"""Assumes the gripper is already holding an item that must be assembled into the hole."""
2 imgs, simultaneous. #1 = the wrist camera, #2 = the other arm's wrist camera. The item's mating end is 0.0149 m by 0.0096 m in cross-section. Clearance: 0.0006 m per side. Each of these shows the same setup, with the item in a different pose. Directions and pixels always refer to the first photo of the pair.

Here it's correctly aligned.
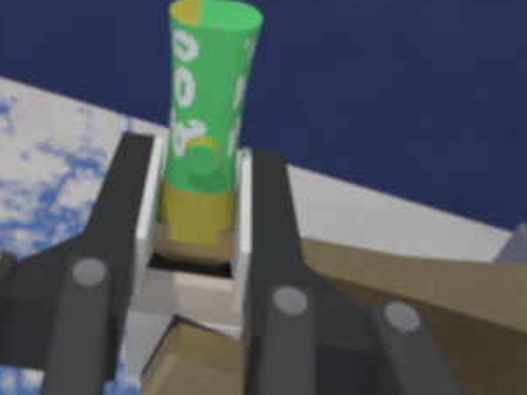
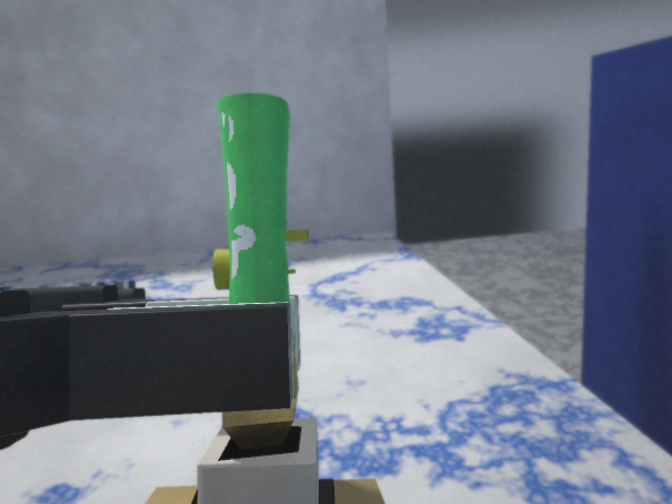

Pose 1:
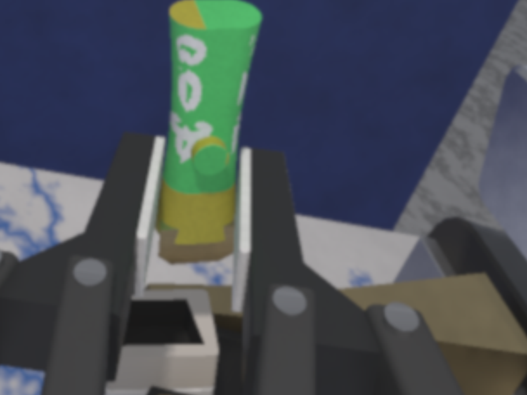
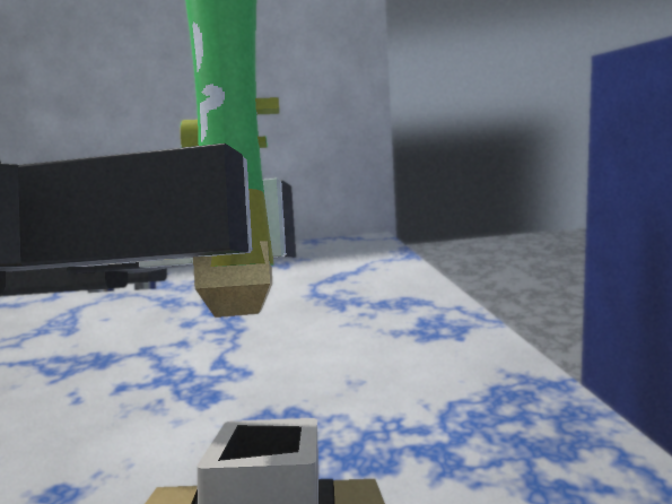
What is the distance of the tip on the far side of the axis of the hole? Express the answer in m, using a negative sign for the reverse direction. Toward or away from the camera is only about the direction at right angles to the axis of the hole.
-0.0017

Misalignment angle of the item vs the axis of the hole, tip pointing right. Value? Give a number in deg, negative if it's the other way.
1

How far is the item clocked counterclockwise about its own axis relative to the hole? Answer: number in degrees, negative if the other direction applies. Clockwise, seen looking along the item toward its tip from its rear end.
4

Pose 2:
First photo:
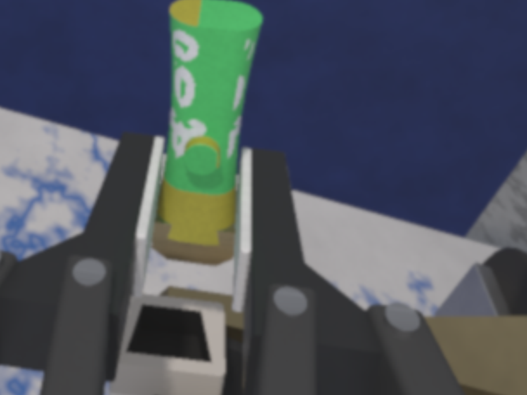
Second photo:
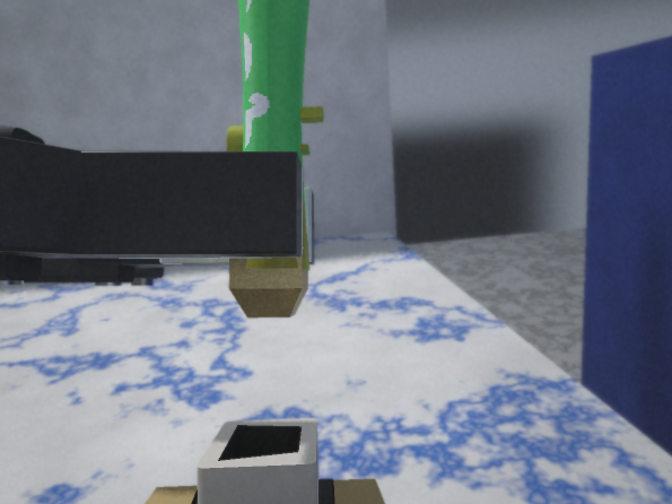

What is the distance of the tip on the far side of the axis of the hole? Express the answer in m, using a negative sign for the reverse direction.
0.0022

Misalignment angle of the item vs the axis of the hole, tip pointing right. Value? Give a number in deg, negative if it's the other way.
2

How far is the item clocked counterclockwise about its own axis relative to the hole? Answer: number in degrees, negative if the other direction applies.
-3

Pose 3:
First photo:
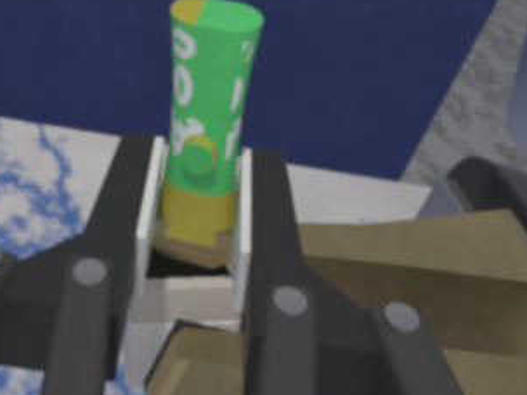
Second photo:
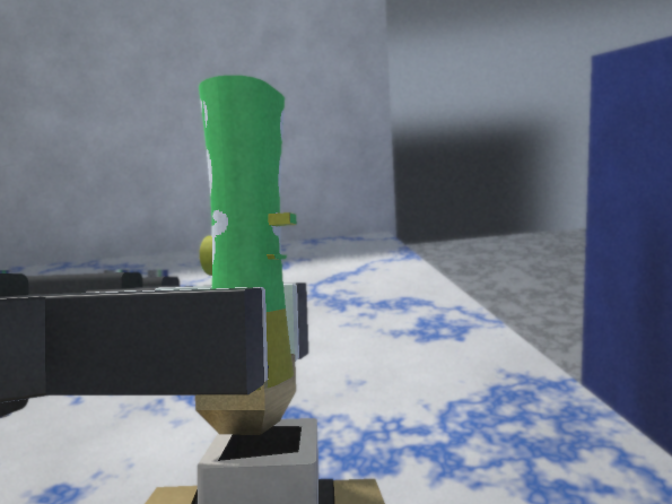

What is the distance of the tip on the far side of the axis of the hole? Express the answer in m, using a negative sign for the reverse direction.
-0.0012

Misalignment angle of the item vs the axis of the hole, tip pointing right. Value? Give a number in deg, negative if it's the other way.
0

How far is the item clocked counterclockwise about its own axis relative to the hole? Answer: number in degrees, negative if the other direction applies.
-20

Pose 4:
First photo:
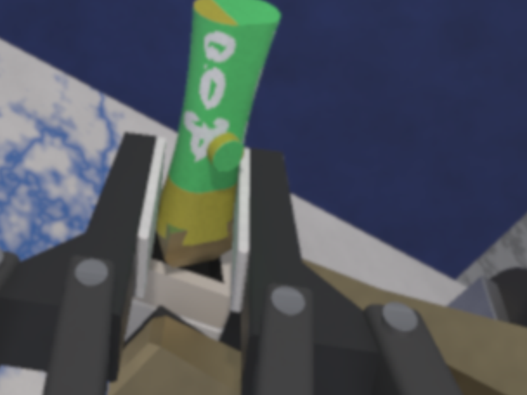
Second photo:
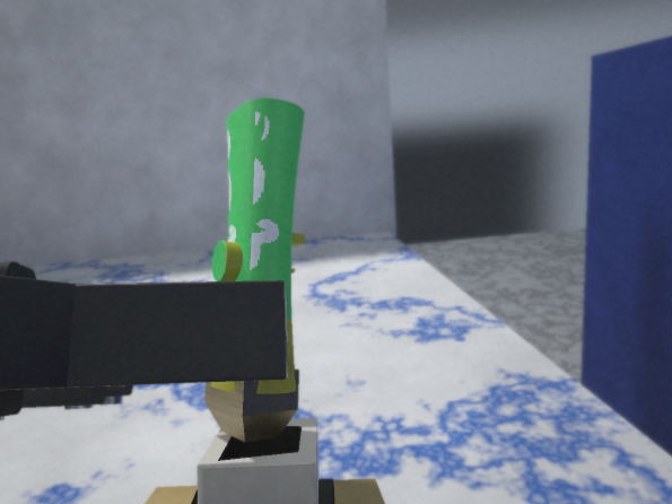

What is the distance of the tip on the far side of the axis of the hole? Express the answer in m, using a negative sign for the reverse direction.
-0.0019

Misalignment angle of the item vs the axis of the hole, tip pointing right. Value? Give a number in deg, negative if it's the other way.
7

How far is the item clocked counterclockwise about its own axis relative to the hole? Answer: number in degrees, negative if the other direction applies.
32
